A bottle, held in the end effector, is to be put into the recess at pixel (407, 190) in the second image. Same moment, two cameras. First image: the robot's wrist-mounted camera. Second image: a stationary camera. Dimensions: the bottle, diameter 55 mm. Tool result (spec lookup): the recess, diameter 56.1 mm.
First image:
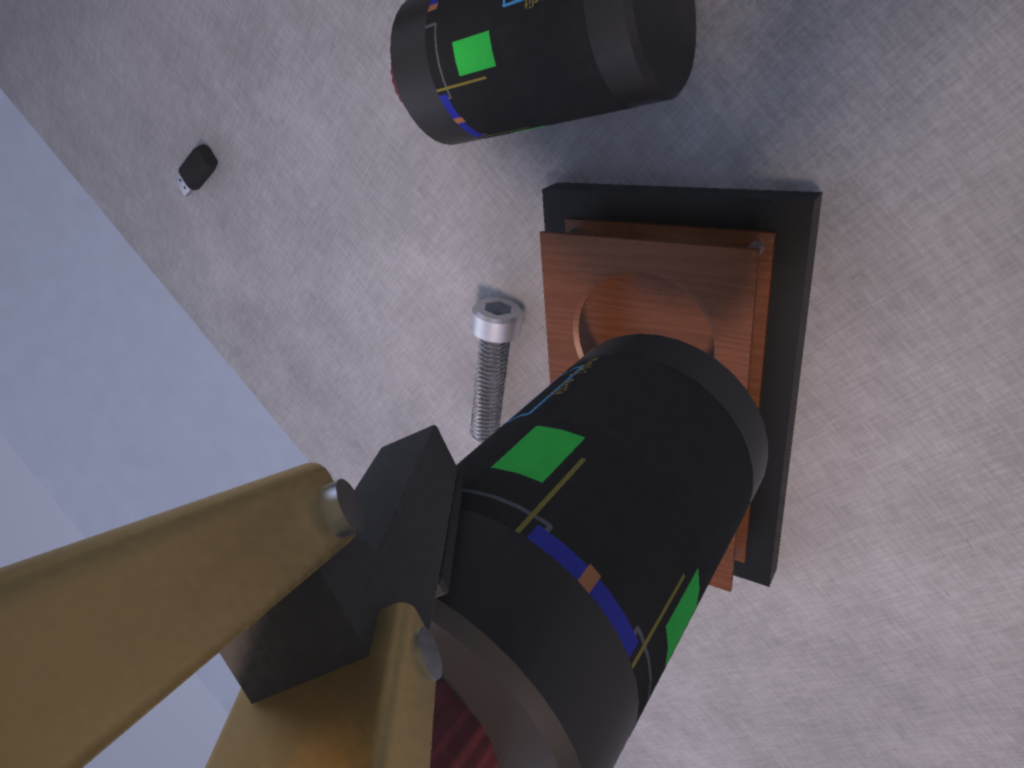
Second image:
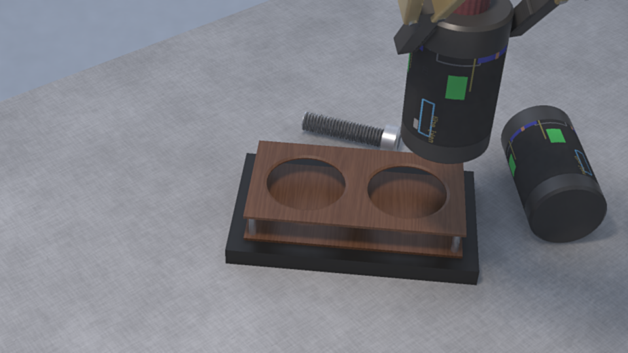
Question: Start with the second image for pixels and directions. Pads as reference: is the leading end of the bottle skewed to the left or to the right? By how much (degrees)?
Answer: 0 deg
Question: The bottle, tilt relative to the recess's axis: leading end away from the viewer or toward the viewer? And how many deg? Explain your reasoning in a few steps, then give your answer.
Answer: Leading end at (444, 137)
50 mm back along its center line: (454, 70)
If it were straight, that would be at (454, 70)
The difference has a component of 0.0 px toward the viewer
At about 0.95 px/mm, that's 0.0 / 0.95 = 0.0 mm
Its rear end leans asin(0.0 / 50) = 0° that way
=> 0 deg
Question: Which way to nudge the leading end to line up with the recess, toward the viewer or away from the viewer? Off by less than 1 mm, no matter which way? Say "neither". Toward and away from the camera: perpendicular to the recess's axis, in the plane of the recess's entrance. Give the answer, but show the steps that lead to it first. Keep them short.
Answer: The second image: leading end at (444, 137), recess at (407, 190)
The first image: leading end at (660, 429), recess at (641, 343)
Let g be the gap along the axis, d the offset away from the second image's camera, and s the offset to the right in the second image
s ≈ 19.5 mm
In the second image it looks 35.1 mm out along the axis: 0.76 g + 0.65 d - 0.01 s = 35.1
In the first image it looks 19.4 mm across the axis (down is positive): -0.81 d - 0.59 s = 19.4
Solving: g = 79.1 mm, d = -38.2 mm
=> away
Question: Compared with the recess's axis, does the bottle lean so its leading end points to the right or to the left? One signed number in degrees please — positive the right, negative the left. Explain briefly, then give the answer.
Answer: Leading end at (444, 137)
50 mm back along its center line: (454, 70)
If it were straight, that would be at (454, 70)
The difference has a component of 0.0 px to the right
At about 1.72 px/mm, that's 0.0 / 1.72 = 0.0 mm
Its rear end leans asin(0.0 / 50) = 0° that way
=> 0
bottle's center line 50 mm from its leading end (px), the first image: (567, 545)
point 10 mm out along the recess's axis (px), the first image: (630, 353)
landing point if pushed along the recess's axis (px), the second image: (430, 230)
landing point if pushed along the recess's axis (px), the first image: (749, 318)
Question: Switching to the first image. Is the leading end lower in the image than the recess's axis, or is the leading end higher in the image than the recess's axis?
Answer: higher
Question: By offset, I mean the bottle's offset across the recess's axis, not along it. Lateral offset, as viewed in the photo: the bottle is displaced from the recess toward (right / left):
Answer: Right
